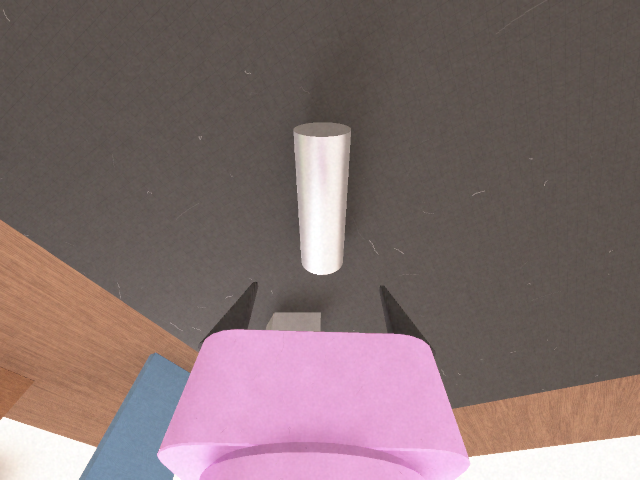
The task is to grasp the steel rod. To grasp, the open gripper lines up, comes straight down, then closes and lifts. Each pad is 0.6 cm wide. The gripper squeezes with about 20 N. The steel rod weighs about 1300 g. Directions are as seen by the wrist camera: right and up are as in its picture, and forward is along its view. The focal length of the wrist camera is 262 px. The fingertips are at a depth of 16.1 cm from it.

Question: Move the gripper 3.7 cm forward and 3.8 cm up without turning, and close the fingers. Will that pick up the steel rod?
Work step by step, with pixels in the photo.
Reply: Open fingertips: [270, 226] and [368, 228]
Their height above the table: 5.3 cm
Way in: clear.
Between the pads: nothing. They close 1.1 cm short of it.
Answer: No

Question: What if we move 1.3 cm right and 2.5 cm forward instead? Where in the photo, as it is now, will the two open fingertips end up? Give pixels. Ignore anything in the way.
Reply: [284, 278] and [389, 281]

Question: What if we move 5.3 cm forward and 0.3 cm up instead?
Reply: [273, 270] and [364, 272]
